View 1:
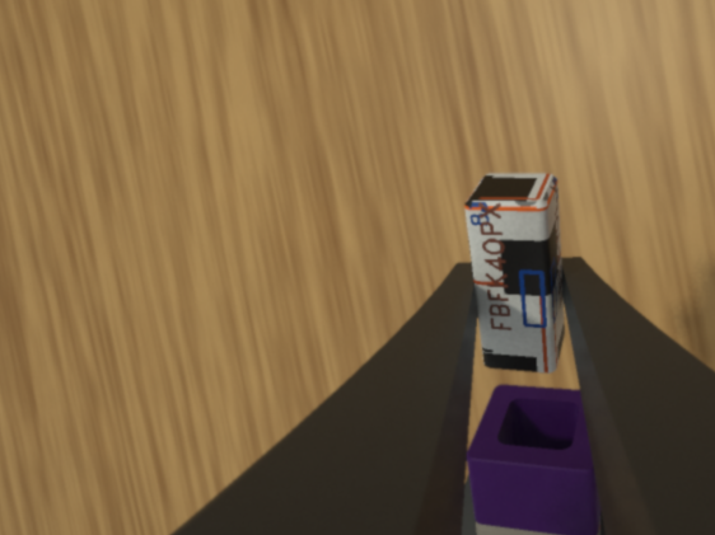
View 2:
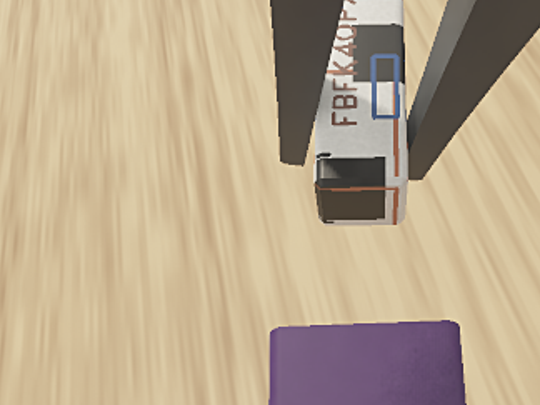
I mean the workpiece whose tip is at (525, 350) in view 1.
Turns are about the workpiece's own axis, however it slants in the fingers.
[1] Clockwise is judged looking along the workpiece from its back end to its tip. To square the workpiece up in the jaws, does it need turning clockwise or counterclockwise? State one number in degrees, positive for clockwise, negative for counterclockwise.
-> -13

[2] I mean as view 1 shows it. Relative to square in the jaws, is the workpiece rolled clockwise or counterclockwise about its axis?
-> clockwise

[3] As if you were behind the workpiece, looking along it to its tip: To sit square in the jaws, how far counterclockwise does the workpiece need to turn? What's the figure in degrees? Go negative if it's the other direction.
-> 13

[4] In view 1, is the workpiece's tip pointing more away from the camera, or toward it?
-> away

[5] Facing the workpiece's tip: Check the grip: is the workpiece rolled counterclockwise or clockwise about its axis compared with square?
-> counterclockwise
